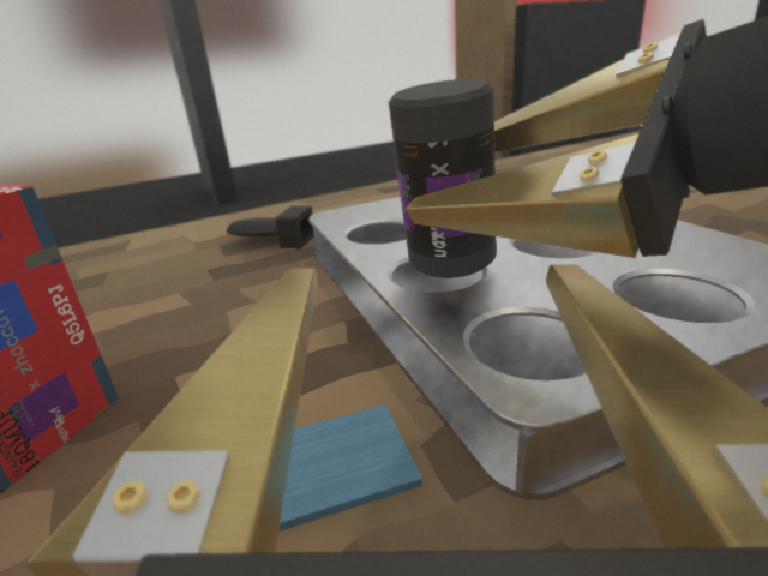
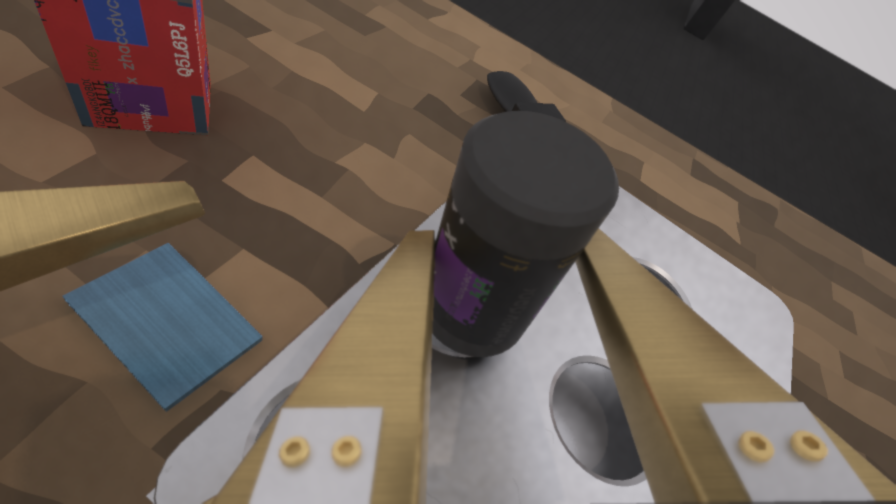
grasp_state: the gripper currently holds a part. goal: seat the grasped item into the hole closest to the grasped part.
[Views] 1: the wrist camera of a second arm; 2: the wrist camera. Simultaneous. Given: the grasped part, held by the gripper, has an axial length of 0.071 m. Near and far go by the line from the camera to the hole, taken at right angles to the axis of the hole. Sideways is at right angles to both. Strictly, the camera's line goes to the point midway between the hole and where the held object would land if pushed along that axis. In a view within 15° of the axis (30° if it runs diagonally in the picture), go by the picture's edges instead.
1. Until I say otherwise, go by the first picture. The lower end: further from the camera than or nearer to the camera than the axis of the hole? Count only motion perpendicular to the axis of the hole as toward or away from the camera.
Further
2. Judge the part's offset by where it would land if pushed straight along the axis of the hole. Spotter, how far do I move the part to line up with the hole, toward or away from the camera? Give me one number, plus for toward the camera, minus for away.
+1 mm
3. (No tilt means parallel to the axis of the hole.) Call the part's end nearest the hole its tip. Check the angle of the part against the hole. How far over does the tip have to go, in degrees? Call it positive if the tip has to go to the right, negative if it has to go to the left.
-3.2°
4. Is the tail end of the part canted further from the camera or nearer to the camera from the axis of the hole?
Nearer
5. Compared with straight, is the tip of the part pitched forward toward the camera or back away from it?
The tip is pitched back away from the camera.
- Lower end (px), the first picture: (452, 258)
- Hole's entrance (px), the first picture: (436, 270)
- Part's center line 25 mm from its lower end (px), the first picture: (448, 205)
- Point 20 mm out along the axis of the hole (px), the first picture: (435, 227)
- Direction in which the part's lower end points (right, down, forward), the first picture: [0.15, 0.84, 0.52]
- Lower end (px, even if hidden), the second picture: (473, 308)
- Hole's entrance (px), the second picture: (456, 300)
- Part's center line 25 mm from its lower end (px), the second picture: (492, 268)
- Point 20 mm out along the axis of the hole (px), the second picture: (476, 270)
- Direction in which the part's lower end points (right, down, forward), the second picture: [-0.20, 0.60, 0.78]
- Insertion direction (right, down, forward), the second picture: [-0.32, 0.58, 0.75]
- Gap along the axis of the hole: 5 mm
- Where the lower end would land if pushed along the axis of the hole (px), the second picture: (468, 315)
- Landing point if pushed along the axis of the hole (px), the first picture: (452, 268)
